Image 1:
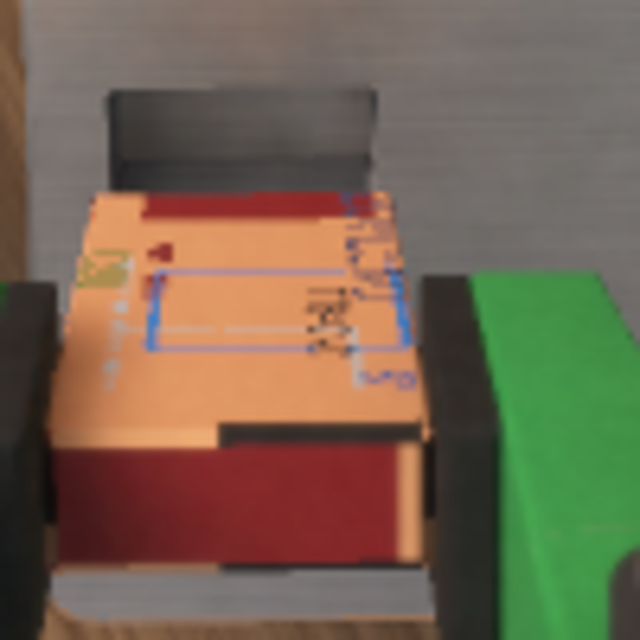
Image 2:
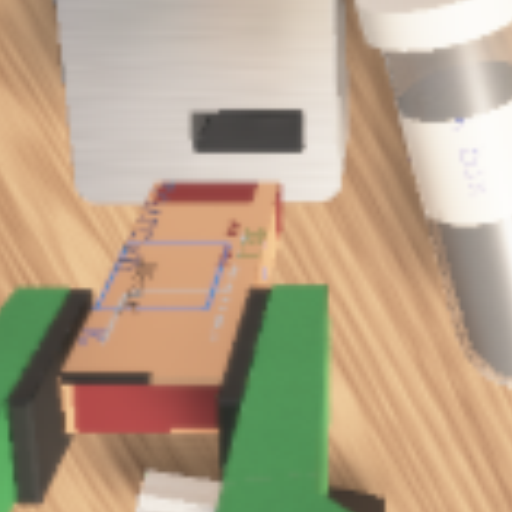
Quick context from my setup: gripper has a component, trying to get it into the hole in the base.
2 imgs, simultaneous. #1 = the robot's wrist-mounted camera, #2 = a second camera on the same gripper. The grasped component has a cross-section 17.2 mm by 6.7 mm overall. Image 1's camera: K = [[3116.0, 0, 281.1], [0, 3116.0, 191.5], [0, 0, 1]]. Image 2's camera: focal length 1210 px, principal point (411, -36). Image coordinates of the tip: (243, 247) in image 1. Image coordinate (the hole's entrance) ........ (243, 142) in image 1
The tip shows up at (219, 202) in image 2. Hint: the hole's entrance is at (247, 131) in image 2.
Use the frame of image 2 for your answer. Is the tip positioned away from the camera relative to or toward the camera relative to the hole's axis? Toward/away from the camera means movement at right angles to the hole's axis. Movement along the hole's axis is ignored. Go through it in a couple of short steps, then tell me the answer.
Tip at (219, 202), hole at (247, 131)
Gap along the axis ≈ 25.7 mm
Pushed straight in, it lands at (246, 123)
Its miss has a component of 7.9 px toward the camera
Scale that way ≈ 5.82 px/mm
Offset = 7.9 / 5.82 = 1.4 mm
Answer: toward
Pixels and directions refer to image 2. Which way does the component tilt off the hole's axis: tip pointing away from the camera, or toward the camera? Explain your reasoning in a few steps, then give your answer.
Tip at (219, 202)
30 mm back along its center line: (175, 322)
If it were straight, that would be at (176, 331)
The difference has a component of 7.7 px toward the camera
At about 7.67 px/mm, that's 7.7 / 7.67 = 1.0 mm
Its rear end leans asin(1.0 / 30) = 2° that way, so its tip points away from the camera
Answer: away
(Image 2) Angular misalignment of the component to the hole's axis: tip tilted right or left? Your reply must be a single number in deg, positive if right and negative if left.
1
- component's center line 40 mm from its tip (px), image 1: (239, 463)
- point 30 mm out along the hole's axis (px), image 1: (239, 237)
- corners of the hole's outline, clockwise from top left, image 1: (106, 89), (377, 85), (378, 195), (109, 198)
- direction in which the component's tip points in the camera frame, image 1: [-0.01, -0.23, 0.97]
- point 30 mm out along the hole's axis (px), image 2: (216, 227)
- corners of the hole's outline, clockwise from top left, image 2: (189, 110), (303, 109), (305, 152), (192, 153)
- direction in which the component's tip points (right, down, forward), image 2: [0.01, -0.26, 0.97]
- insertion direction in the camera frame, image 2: [0.01, -0.30, 0.96]
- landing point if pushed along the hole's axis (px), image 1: (245, 164)
